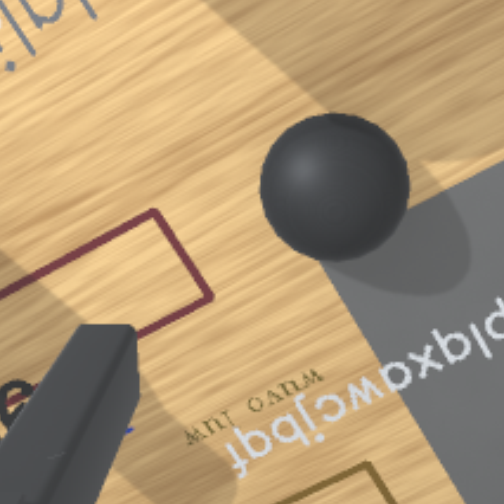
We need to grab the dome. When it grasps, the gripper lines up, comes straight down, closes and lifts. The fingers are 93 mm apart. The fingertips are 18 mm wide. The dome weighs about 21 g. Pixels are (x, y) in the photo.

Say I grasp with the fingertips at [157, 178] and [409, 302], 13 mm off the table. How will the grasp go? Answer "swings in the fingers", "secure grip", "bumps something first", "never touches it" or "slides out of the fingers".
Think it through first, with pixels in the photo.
Way in: clear.
The fingers overlap it by 10 mm from their tips.
They meet a corner or a slope.
That's too steep for friction to hold.
Answer: slides out of the fingers
